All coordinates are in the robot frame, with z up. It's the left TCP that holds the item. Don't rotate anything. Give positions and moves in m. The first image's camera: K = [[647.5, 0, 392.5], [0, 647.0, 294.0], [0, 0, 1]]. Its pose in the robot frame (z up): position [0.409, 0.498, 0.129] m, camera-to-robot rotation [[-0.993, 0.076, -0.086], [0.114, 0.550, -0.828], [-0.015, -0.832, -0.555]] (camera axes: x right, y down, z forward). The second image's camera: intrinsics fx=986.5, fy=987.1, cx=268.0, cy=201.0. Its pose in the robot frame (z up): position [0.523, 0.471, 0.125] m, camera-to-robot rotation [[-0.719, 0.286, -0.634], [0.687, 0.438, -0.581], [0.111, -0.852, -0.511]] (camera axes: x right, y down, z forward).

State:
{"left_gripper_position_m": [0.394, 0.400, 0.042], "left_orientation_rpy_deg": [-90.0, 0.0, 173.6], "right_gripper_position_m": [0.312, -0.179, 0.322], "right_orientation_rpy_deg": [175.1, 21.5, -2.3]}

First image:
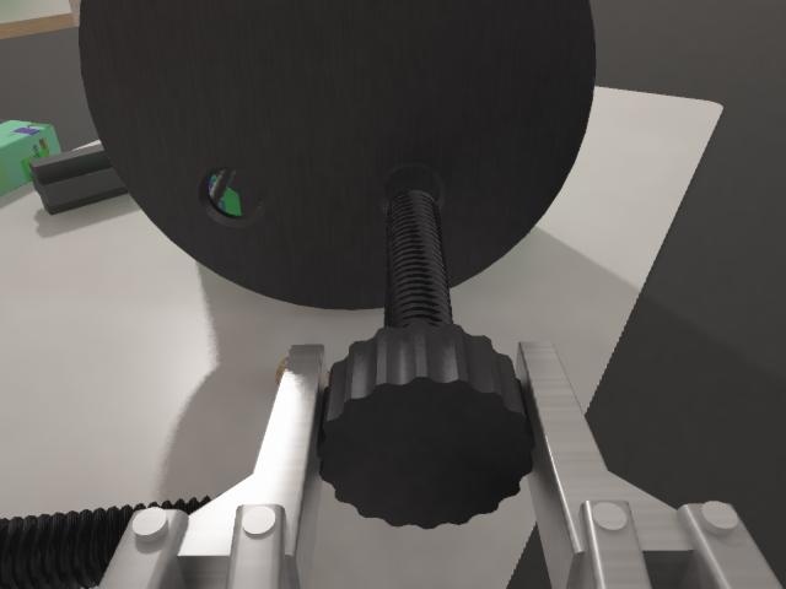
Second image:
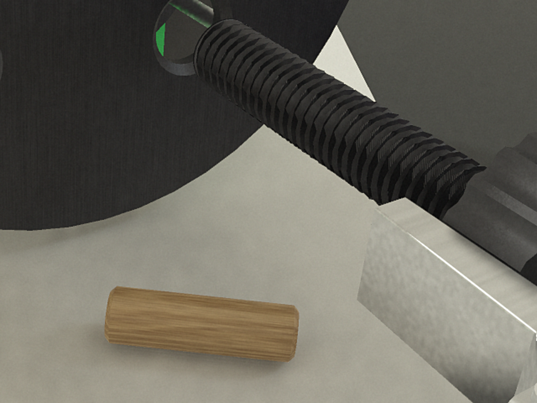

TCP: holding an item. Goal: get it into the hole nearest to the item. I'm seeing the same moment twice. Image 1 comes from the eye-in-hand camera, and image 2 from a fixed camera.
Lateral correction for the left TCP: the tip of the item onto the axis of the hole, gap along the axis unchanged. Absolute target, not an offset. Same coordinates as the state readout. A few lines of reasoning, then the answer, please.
Now at [0.394, 0.400, 0.042]
Move by [0.000, 0.000, 0.001]
x: 0.394 + 0.000 = 0.394
y: 0.400 + 0.000 = 0.400
z: 0.042 + 0.001 = 0.043
Answer: [0.394, 0.400, 0.043]
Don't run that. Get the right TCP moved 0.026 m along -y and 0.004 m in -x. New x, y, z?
[0.308, -0.205, 0.322]
